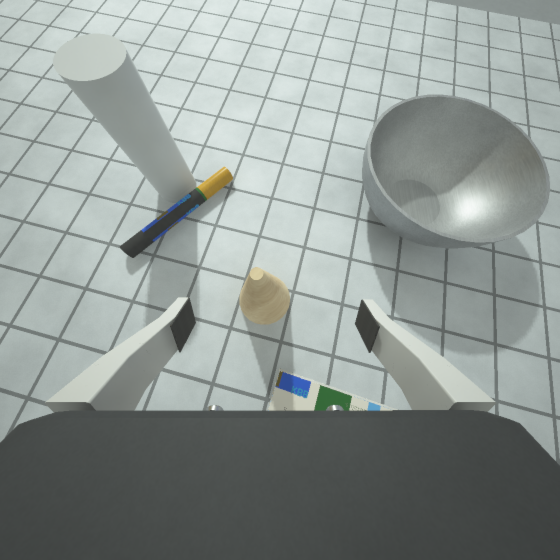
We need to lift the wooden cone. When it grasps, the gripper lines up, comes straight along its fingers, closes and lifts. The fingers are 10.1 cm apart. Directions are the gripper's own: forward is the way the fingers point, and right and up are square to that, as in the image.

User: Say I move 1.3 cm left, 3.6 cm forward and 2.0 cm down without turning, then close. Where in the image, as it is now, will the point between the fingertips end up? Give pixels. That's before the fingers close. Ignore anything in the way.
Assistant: (260, 302)

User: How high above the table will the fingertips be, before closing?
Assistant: 4.0 cm

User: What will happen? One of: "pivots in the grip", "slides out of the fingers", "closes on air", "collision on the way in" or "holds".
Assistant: holds

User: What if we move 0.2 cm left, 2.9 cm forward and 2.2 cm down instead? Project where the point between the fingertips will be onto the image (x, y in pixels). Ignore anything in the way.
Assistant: (273, 309)

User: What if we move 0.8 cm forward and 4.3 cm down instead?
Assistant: (275, 349)

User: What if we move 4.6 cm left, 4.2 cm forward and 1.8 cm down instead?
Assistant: (221, 295)

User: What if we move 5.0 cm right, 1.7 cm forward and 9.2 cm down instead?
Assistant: (329, 377)

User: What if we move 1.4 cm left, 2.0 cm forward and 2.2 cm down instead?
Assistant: (257, 316)

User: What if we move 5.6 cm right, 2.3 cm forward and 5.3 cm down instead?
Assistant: (341, 344)

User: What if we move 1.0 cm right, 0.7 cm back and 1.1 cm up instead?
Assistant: (293, 303)

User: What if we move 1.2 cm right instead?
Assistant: (294, 311)
